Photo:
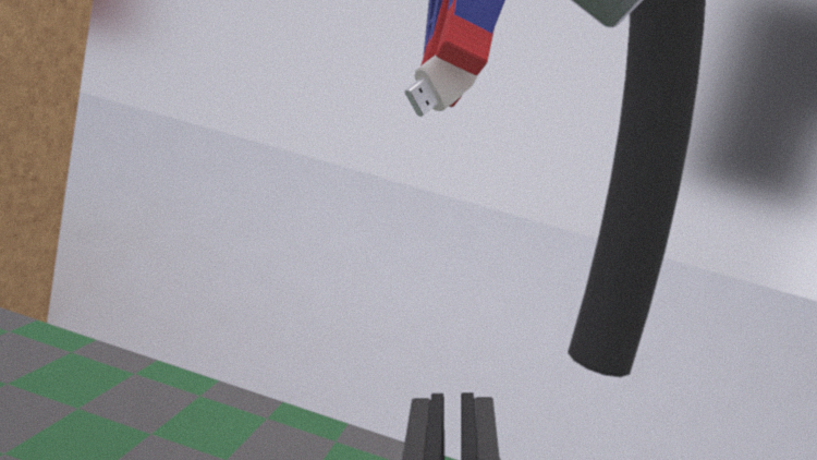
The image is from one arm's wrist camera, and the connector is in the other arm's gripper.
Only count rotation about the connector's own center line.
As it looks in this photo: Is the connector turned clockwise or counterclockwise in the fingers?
clockwise

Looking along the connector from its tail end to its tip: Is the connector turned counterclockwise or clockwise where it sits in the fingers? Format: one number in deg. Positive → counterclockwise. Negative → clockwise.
26.0

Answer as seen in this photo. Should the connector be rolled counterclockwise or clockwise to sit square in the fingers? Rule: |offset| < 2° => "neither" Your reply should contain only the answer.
counterclockwise
